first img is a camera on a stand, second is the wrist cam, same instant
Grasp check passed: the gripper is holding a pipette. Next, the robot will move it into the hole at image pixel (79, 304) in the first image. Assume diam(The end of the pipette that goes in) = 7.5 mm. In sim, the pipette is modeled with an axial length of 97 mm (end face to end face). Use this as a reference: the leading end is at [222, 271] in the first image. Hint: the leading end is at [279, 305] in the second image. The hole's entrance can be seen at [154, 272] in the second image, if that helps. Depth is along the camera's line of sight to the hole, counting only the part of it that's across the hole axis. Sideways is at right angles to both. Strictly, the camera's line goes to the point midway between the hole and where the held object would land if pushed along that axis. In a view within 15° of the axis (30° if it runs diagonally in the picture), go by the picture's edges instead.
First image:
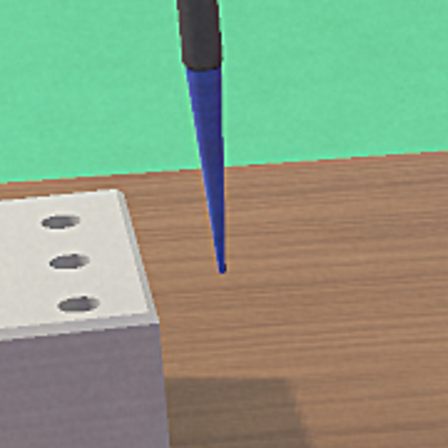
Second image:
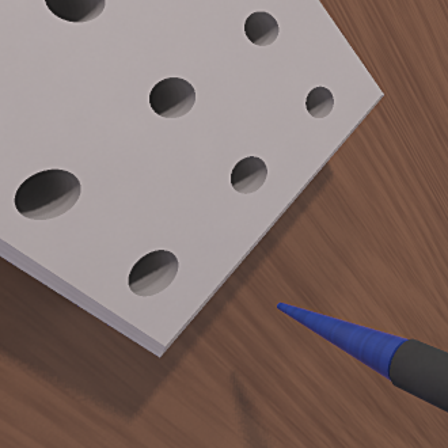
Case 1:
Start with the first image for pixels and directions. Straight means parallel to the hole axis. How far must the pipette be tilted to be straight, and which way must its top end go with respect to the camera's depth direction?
1.8 degrees, top end away from the camera
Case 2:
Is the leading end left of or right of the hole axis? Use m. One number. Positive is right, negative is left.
0.0298
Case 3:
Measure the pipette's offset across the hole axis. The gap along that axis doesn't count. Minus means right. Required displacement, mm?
29.8 mm
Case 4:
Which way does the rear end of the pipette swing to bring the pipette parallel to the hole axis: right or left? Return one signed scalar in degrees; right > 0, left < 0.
0.9
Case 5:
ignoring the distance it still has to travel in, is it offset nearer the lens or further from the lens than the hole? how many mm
further from the lens, 11.4 mm
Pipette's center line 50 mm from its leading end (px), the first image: [201, 41]
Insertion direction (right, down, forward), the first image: [0.06, 0.91, 0.42]
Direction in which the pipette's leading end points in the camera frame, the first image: [0.07, 0.89, 0.45]
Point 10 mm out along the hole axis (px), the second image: [176, 282]
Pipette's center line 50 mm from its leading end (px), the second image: [421, 369]
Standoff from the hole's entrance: 0.0002 m
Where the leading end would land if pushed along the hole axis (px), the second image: [279, 305]
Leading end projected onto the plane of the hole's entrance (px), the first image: [222, 272]
